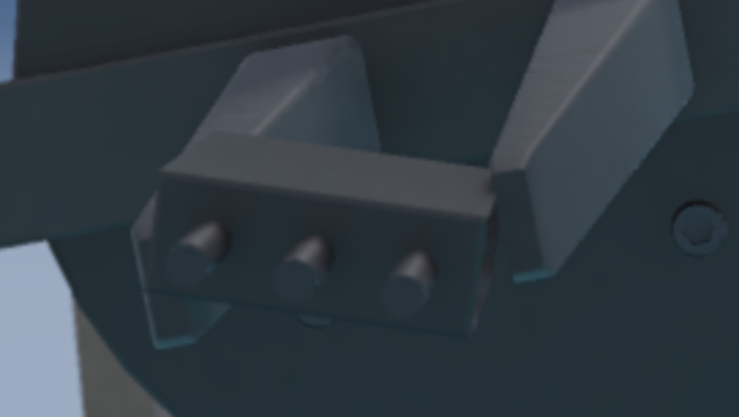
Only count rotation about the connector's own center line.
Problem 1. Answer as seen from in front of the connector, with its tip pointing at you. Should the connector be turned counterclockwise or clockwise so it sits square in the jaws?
Counterclockwise

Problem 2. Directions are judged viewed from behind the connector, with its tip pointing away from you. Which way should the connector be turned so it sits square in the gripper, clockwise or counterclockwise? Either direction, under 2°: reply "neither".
Clockwise
